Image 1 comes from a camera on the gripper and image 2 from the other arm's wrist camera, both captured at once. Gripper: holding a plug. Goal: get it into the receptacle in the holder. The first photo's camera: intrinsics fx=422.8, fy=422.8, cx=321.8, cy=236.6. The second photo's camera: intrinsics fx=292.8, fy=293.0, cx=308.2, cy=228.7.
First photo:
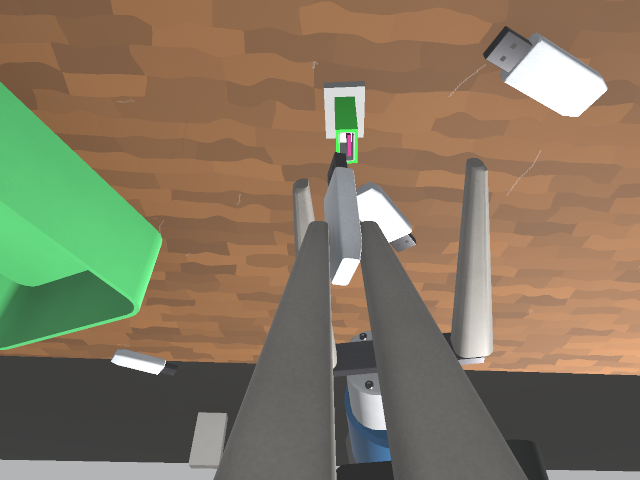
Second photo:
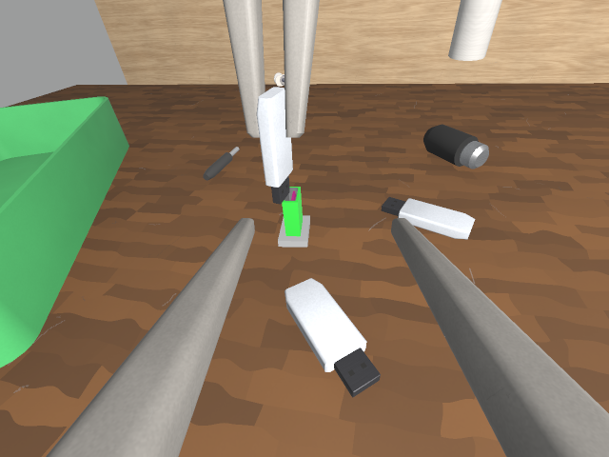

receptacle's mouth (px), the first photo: (346, 147)
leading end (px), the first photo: (336, 164)
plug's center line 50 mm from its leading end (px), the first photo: (345, 268)
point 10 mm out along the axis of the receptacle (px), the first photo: (347, 163)
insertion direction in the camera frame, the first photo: [0.00, -0.74, 0.67]
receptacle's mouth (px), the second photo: (291, 194)
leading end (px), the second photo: (281, 197)
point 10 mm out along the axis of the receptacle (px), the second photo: (289, 177)
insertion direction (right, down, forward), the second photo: [0.04, 0.78, 0.62]
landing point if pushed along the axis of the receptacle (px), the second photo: (282, 200)
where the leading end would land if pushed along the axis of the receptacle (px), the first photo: (336, 161)

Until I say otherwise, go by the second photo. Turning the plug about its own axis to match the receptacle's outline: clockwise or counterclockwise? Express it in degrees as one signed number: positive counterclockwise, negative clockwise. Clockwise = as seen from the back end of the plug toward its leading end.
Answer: 16.4

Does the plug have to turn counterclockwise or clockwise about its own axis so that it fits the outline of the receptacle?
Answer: counterclockwise

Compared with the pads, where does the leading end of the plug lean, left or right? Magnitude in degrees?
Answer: left, 2.0°

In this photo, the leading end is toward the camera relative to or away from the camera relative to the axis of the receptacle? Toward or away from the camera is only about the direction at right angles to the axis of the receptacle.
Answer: toward

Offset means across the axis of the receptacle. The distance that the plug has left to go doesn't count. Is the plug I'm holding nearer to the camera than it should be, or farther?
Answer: It's nearer than it should be.

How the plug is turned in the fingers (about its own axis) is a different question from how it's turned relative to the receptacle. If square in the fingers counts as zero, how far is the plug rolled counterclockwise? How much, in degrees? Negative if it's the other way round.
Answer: -13.8

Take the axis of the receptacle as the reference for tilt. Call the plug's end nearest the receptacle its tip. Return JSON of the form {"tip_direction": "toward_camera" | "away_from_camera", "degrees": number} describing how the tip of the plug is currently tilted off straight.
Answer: {"tip_direction": "away_from_camera", "degrees": 2.8}

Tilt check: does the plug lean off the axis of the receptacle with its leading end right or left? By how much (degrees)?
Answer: left, 1.4°

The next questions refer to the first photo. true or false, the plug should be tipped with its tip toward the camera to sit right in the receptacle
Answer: false

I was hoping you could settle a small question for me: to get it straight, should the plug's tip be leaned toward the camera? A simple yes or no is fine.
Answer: No

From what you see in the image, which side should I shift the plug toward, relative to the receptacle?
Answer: The right
